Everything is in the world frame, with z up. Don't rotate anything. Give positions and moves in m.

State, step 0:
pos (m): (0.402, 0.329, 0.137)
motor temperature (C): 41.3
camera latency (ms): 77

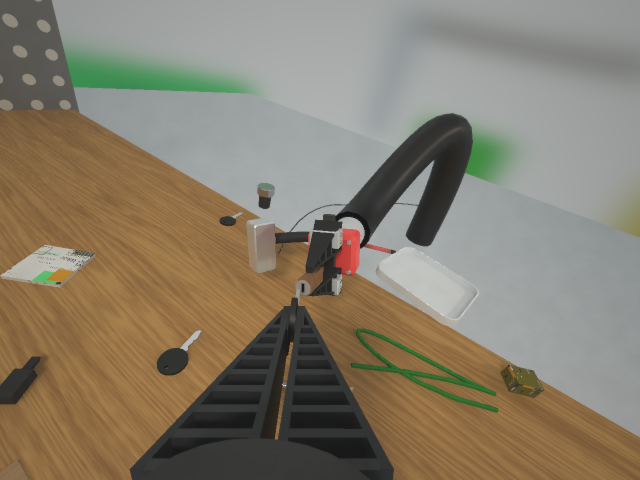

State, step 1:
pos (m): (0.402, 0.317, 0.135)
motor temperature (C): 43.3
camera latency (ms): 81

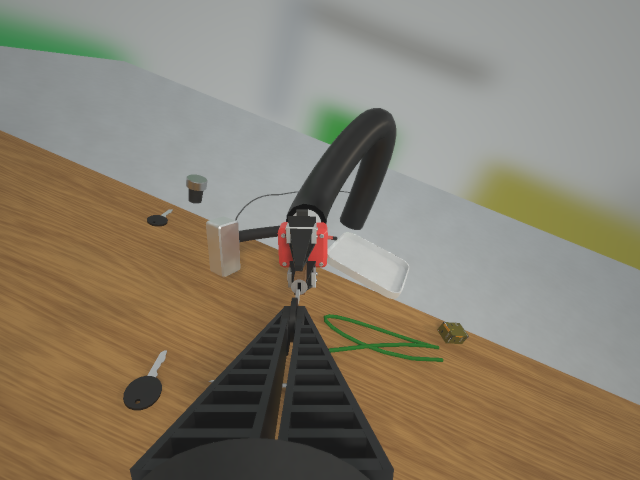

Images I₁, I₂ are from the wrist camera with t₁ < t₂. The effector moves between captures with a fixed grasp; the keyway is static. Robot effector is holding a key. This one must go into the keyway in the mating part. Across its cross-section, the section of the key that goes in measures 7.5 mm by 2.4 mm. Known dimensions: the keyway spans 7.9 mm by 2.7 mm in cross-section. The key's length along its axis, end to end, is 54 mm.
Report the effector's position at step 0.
(0.402, 0.329, 0.137)
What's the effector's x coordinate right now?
0.402 m
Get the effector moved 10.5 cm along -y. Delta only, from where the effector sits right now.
(0.000, -0.105, 0.000)
